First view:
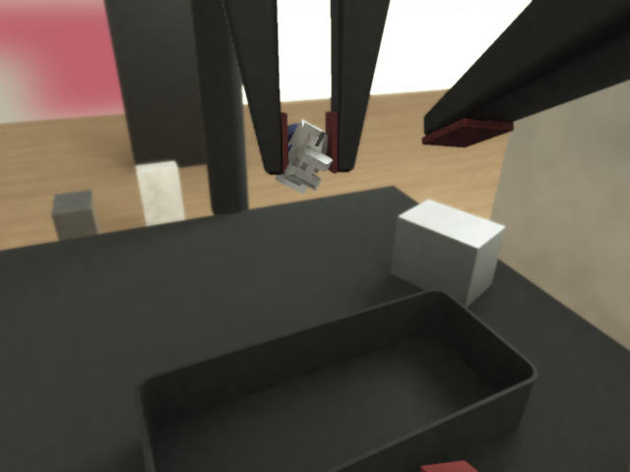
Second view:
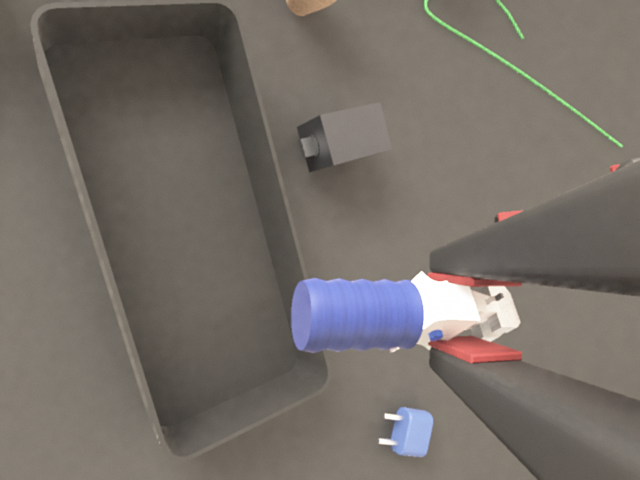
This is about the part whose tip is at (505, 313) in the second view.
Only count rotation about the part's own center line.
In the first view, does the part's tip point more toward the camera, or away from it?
Toward

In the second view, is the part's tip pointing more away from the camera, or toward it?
Away

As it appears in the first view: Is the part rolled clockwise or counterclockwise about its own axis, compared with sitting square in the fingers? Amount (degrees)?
29.3° clockwise

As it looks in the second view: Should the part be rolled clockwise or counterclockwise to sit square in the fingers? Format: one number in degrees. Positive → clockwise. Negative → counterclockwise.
+29.3
